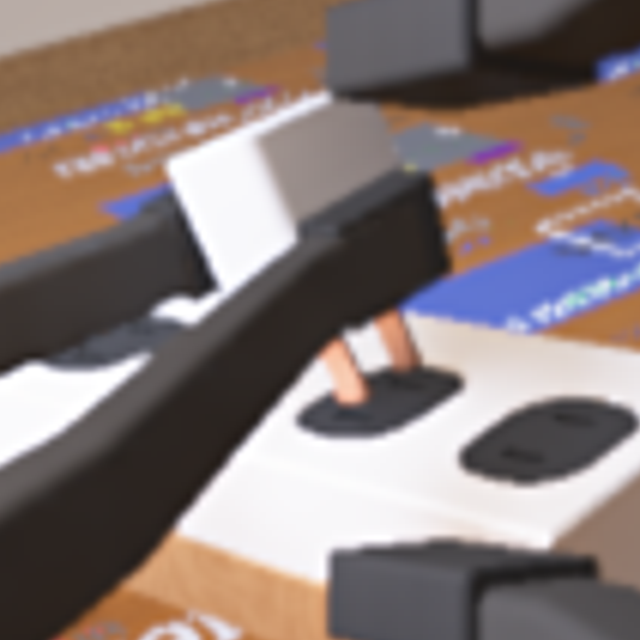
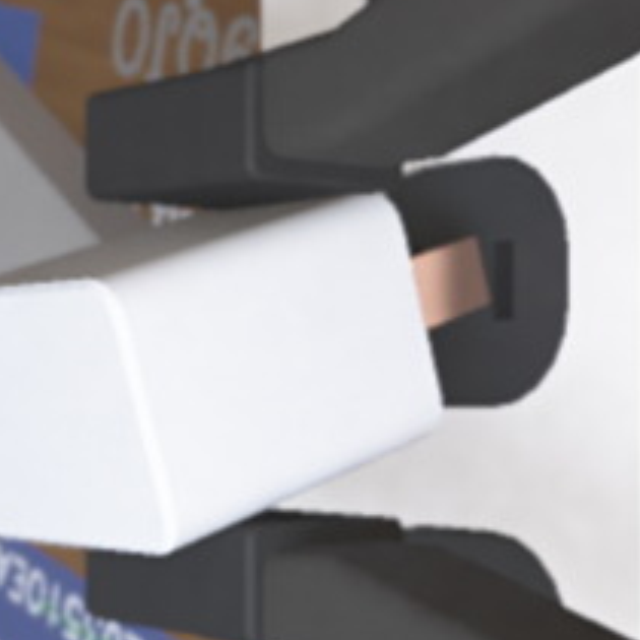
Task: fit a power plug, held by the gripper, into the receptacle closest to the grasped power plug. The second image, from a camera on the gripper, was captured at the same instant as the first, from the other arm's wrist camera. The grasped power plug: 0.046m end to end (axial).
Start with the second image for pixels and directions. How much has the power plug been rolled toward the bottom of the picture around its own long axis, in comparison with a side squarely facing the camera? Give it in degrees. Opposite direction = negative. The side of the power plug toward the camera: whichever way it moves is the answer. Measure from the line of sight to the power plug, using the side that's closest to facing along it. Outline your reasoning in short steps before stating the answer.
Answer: Across its leading end, its midline runs from (424, 240) to (438, 305)
Square to the camera, that would run from (419, 241) to (442, 304)
So it's rolled about 11° toward the bottom of the picture
Answer: 11
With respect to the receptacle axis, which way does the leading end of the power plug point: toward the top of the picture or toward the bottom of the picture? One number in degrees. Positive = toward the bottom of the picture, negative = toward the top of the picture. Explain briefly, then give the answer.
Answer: Leading end at (431, 272)
30 mm back along its center line: (187, 363)
If it were straight, that would be at (168, 259)
The difference has a component of 102.4 px toward the bottom of the picture
At about 11.77 px/mm, that's 102.4 / 11.77 = 8.7 mm
Its tail end leans asin(8.7 / 30) = 17° that way, so its leading end points toward the top of the picture
Answer: -17
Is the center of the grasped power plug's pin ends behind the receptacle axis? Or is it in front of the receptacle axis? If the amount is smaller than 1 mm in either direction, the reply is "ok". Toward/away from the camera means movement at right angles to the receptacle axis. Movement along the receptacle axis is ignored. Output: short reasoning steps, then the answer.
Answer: The second image: leading end at (431, 272), receptacle at (456, 283)
The first image: leading end at (384, 384), receptacle at (380, 400)
Let g be the gap along the axis, d the offset away from the second image's camera, and s the offset downward in the second image
s ≈ -0.9 mm
In the second image it looks 2.4 mm out along the axis: 0.73 g + 0.68 d = 2.4
In the first image it looks 1.1 mm across the axis (right is positive): 0.78 d - 0.62 s = 1.1
Solving: g = 2.6 mm, d = 0.7 mm
Answer: ok
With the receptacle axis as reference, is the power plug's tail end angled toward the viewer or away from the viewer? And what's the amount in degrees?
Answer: 3° toward
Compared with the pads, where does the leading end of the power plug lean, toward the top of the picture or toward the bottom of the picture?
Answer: Up
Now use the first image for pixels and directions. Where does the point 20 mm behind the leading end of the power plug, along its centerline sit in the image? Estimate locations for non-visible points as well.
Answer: (334, 271)
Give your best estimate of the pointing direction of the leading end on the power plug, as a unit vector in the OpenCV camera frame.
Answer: [0.39, 0.90, 0.19]
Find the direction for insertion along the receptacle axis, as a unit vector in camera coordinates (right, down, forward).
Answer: [0.16, 0.91, 0.38]
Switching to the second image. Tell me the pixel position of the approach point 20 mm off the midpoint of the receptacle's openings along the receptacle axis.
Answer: (290, 276)
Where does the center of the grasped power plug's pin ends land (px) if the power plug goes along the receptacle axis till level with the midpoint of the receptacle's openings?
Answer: (452, 274)
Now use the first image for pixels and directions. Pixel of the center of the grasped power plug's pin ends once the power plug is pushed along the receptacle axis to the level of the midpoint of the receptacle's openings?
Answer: (387, 400)
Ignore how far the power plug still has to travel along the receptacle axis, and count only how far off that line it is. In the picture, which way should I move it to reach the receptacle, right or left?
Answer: left
